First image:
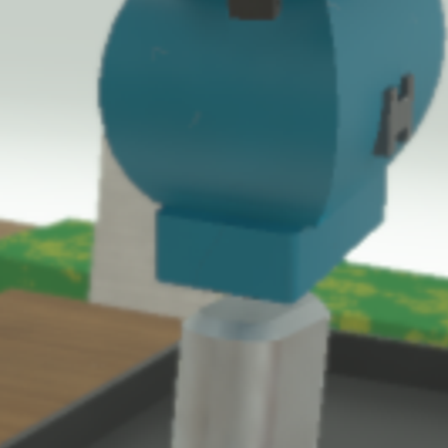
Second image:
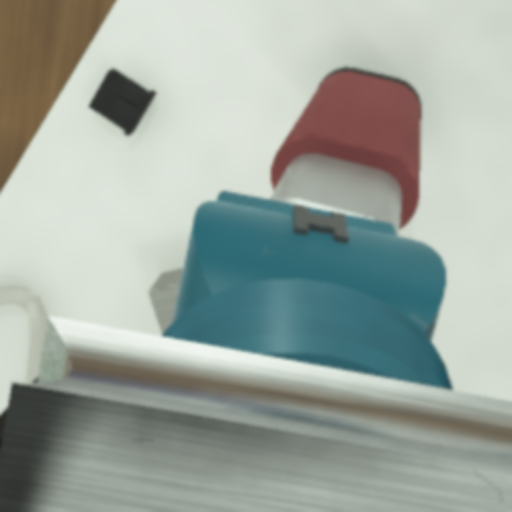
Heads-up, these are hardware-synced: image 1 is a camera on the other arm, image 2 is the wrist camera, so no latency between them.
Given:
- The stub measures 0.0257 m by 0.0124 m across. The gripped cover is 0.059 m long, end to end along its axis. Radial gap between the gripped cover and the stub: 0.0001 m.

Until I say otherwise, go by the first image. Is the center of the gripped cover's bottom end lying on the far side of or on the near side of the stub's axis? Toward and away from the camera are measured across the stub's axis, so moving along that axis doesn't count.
Far side
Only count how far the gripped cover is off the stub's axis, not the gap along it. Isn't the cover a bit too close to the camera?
No
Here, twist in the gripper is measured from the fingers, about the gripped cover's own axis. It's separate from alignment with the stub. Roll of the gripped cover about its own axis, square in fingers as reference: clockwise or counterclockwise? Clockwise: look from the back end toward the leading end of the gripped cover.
Clockwise
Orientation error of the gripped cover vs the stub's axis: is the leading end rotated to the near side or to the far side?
Far side
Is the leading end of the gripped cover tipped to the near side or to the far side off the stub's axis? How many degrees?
10° to the far side
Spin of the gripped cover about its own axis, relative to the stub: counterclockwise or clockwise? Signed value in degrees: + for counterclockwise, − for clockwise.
-1
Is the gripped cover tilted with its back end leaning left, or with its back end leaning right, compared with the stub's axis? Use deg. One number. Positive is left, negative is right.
4
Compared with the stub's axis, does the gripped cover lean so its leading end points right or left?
Right
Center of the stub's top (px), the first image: (258, 303)
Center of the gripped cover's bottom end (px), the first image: (274, 250)
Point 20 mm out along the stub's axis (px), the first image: (274, 135)
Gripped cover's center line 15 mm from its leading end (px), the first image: (276, 130)
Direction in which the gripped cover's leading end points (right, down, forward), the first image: [0.02, 0.93, 0.37]
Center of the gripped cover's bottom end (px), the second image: (297, 253)
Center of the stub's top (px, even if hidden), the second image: (325, 244)
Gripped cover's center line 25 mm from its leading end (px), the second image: (299, 340)
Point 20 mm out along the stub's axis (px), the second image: (308, 300)
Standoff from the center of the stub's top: 5.6 mm
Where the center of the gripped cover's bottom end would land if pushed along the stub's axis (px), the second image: (302, 239)
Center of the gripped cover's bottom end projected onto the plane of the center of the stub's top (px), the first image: (269, 297)
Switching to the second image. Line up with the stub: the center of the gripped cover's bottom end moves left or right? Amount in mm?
4.1 mm right
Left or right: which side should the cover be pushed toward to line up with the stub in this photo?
right
